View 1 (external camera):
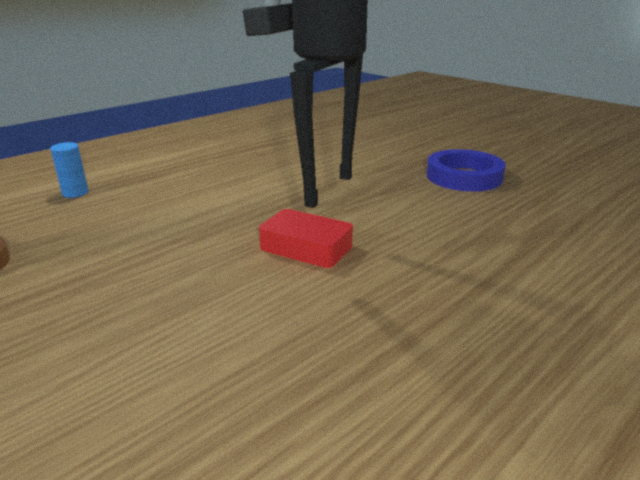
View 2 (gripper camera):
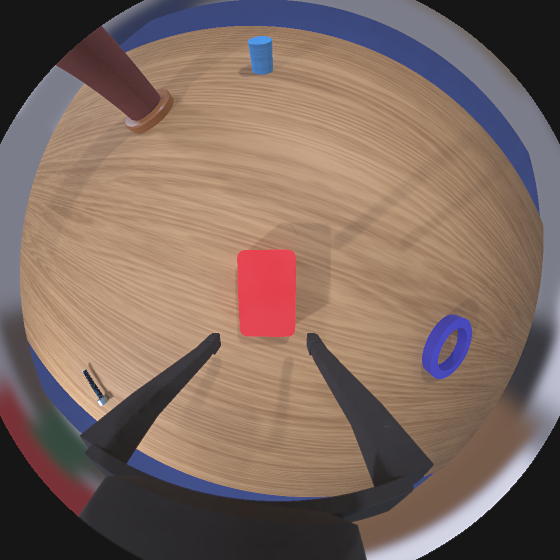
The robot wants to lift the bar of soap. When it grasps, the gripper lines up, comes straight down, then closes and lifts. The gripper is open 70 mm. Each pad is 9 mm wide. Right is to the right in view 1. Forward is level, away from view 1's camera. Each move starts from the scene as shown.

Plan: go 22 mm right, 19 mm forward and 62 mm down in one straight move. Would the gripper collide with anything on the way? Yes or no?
Yes

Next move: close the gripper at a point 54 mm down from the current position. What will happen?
It's held firmly, and lifts cleanly.

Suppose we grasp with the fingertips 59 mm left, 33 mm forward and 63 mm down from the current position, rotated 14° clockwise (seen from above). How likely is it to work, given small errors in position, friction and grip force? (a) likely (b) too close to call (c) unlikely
b
